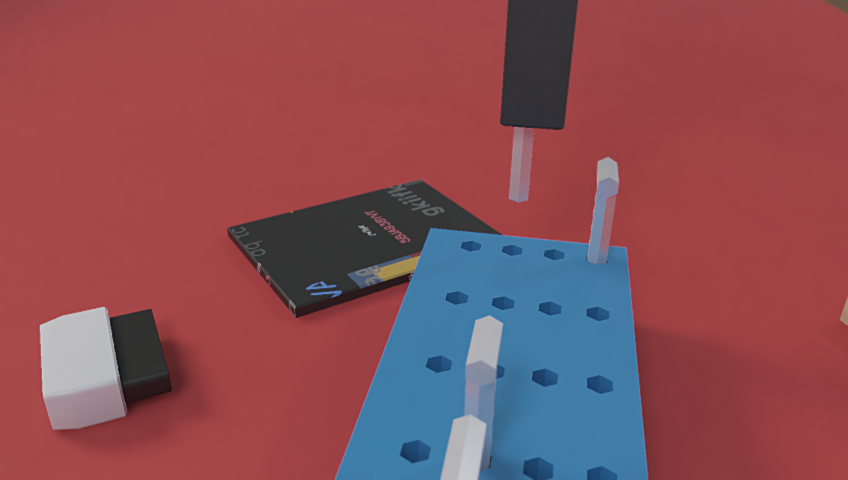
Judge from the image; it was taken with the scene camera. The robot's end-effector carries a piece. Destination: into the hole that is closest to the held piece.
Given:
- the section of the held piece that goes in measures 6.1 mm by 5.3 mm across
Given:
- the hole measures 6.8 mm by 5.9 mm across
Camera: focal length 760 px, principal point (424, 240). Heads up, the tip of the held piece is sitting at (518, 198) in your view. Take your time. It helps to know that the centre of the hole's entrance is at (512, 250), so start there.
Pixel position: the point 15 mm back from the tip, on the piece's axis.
(522, 149)

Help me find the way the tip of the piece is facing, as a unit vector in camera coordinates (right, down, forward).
[-0.01, 0.87, 0.49]

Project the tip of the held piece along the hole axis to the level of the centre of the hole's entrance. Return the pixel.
(514, 250)

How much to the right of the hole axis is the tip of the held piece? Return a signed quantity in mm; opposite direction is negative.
0.6

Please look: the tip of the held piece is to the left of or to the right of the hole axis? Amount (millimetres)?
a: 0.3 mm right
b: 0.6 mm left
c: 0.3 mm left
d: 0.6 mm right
d
